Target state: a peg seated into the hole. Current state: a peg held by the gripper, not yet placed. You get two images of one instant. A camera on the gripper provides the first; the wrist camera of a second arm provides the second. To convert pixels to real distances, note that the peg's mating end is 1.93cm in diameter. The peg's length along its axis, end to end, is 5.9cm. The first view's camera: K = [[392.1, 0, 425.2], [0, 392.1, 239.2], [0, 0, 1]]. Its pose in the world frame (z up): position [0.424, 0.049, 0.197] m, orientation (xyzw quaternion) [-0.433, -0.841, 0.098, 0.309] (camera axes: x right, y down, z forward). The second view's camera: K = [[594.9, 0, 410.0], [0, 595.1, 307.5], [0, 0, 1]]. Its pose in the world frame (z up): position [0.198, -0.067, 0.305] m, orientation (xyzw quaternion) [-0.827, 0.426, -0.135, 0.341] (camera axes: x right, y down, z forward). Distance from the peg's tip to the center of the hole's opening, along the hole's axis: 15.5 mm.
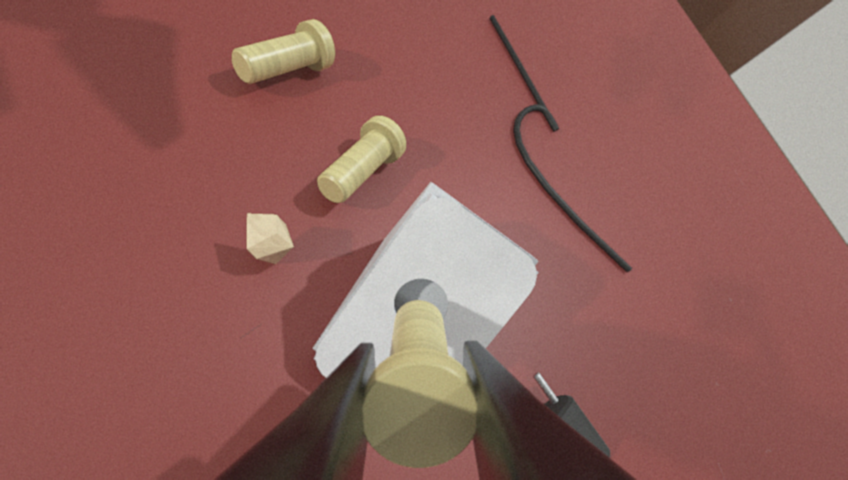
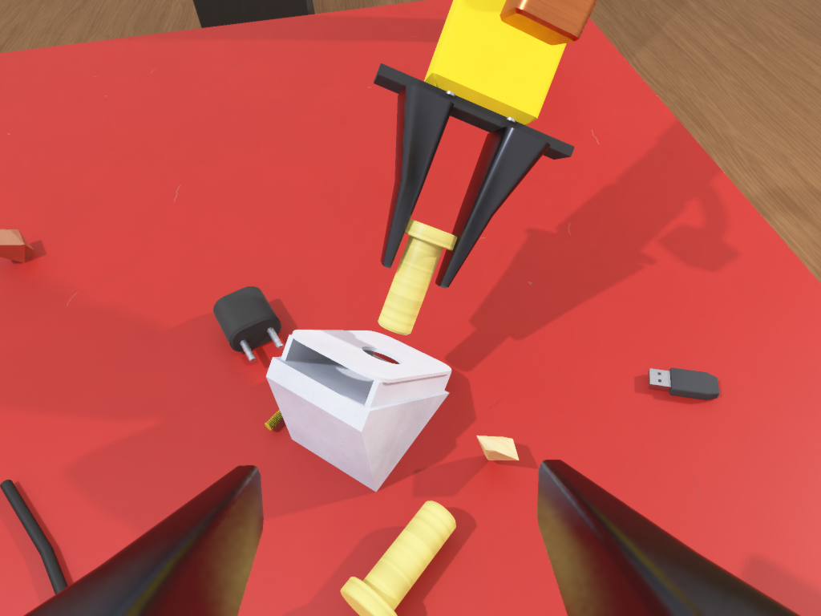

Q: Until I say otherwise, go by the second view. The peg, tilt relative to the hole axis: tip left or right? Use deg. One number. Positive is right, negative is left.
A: 0

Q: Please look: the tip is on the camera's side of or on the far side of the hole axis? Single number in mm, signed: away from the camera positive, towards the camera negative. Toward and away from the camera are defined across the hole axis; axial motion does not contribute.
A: 1
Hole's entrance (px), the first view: [420, 304]
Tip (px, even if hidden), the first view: [418, 321]
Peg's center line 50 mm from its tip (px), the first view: [419, 395]
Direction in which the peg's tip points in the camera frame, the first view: [-0.02, -0.20, 0.98]
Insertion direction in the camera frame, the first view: [-0.02, -0.20, 0.98]
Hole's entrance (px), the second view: [382, 355]
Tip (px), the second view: [393, 329]
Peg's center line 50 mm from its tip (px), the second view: [425, 243]
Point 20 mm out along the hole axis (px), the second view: [394, 321]
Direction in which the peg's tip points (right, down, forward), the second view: [-0.35, 0.93, 0.13]
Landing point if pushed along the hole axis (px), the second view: [383, 355]
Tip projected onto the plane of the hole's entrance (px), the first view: [418, 307]

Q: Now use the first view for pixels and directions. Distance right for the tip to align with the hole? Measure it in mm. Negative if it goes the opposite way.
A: 1

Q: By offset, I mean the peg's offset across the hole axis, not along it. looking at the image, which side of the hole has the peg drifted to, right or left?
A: left

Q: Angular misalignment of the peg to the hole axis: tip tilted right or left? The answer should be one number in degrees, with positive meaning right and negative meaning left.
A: 0
